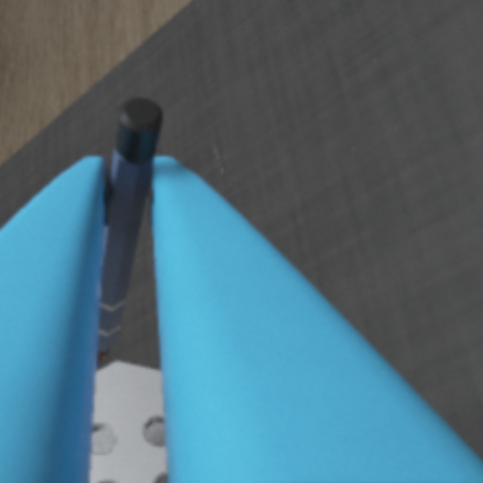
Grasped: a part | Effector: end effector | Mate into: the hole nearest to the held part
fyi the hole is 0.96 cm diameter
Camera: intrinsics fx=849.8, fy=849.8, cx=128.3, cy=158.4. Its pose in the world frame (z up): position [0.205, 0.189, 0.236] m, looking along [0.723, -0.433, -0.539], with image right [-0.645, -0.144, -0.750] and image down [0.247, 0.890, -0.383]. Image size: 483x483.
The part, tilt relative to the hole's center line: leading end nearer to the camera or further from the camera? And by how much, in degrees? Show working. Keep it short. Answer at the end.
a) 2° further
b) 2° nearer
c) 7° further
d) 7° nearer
If it were straight, the part would be seen about 31° from end-on
It's seen about 24° from end-on
Its back end leans 31 - 24 = 7° nearer to the camera, so its leading end points further from the camera
Answer: c
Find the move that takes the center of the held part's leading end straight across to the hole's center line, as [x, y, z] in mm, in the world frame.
[0.0, 0.6, 0.3]
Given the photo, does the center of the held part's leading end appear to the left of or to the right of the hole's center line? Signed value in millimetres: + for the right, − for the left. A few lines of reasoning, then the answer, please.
Leading end at [98, 364], hole at [100, 438]
Gap along the axis ≈ 42.8 mm
Pushed straight in, it lands at [101, 436]
Its miss has a component of 1.0 px to the right
Scale that way ≈ 3.18 px/mm
Offset = 1.0 / 3.18 = 0.3 mm
Answer: +0.3
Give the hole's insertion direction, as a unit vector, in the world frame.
[0.69, 0.32, -0.65]
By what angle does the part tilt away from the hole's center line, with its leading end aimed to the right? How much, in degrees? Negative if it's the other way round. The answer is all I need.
-5
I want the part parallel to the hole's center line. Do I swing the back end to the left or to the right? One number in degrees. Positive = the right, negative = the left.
-5
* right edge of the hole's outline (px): [115, 437]
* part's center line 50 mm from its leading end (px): [113, 277]
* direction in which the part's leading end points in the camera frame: [-0.10, 0.60, 0.79]
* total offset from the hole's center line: 0.7 mm
